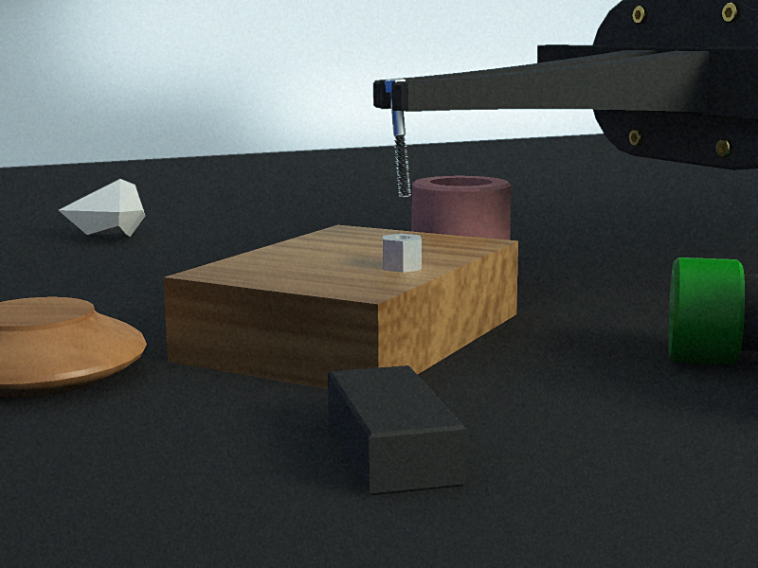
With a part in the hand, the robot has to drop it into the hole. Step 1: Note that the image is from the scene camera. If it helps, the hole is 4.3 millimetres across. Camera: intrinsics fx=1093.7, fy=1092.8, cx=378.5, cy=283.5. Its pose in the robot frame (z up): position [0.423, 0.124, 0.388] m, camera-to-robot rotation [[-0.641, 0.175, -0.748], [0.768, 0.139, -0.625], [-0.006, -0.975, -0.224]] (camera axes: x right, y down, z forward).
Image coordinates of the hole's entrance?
(401, 237)
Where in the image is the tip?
(405, 196)
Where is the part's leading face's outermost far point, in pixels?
(405, 195)
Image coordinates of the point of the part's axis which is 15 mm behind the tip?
(399, 132)
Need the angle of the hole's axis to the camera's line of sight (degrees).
80 degrees
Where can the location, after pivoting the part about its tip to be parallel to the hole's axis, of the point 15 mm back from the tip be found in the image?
(405, 132)
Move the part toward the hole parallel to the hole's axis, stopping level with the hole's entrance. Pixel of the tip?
(405, 237)
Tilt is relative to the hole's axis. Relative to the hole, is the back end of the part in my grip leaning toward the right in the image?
No
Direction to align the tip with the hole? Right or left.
left
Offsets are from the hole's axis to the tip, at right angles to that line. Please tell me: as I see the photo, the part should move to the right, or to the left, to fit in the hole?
To the left
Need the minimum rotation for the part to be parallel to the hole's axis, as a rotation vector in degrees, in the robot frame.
[-6, -1, 0]
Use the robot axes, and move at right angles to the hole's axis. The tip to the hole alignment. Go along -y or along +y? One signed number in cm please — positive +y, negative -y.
0.0
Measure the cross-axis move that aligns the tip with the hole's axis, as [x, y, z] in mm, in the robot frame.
[0.8, -0.3, 0.0]
